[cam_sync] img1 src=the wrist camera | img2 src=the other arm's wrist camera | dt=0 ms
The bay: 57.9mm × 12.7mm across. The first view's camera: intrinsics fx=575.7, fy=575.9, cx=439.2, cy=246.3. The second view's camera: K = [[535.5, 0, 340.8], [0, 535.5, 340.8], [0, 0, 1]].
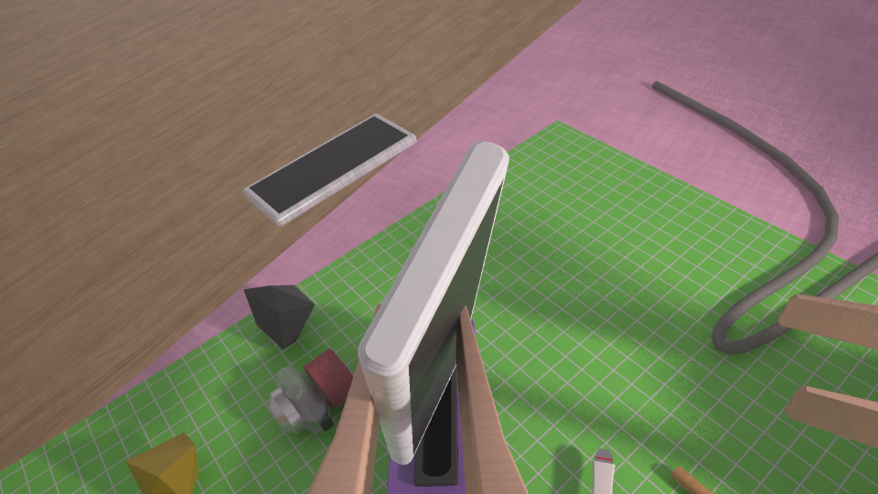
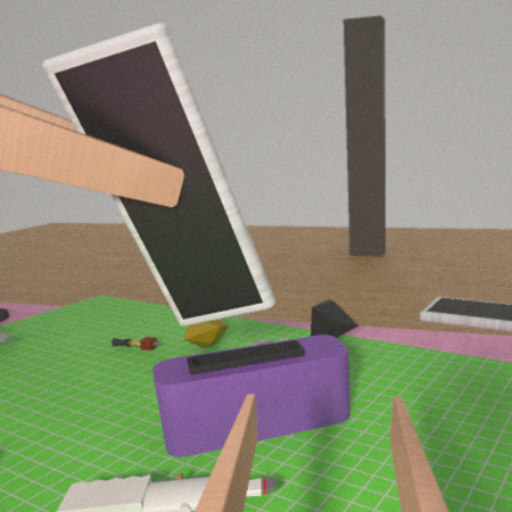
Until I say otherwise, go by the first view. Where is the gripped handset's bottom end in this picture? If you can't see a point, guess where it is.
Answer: [428, 397]
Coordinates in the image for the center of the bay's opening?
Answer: [436, 409]
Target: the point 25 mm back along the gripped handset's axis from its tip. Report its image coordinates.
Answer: [429, 381]
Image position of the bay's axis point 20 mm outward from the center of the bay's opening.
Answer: [430, 385]
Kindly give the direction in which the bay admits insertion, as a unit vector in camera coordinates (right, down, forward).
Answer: [0.11, 0.70, 0.71]
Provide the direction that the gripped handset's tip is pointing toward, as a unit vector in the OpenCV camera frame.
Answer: [-0.03, 0.46, 0.89]
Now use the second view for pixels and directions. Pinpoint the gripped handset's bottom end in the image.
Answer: [228, 314]
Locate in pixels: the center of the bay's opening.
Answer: [246, 353]
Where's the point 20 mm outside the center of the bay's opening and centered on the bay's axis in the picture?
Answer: [242, 318]
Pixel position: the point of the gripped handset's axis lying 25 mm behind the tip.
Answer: [209, 274]
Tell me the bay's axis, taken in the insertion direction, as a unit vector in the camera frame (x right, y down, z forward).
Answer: [0.03, 0.93, 0.36]
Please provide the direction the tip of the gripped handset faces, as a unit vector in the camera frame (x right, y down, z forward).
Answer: [0.26, 0.79, 0.56]
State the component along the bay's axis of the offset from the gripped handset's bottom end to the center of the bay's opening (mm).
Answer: 23.4
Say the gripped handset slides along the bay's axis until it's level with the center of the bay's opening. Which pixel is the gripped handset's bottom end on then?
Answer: [232, 355]
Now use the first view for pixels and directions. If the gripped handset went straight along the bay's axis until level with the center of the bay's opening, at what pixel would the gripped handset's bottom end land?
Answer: [435, 425]
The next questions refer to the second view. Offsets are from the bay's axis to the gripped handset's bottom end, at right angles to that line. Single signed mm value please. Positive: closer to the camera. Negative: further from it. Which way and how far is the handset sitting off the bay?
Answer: 0.8
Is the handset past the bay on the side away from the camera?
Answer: No
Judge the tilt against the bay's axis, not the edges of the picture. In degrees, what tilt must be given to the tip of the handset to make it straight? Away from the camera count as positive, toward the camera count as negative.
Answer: -11.1°
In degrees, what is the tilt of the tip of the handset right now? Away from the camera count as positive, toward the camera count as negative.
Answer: +11.1°
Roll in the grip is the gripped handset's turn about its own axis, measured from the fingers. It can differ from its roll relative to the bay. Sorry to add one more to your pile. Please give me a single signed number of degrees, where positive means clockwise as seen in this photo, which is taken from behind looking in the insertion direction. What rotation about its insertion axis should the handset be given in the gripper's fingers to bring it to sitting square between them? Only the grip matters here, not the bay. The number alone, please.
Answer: -25.2
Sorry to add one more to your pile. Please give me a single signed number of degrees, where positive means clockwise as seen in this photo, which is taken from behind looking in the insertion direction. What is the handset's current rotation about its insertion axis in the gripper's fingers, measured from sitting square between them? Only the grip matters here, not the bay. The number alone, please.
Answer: 25.2
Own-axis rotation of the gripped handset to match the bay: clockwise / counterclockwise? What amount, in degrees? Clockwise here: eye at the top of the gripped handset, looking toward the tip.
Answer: 25.2° counterclockwise
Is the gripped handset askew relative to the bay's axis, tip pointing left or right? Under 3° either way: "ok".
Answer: Right
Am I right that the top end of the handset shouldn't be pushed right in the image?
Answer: No
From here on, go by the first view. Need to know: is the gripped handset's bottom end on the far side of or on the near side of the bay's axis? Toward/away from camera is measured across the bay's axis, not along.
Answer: Near side
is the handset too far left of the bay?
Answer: yes
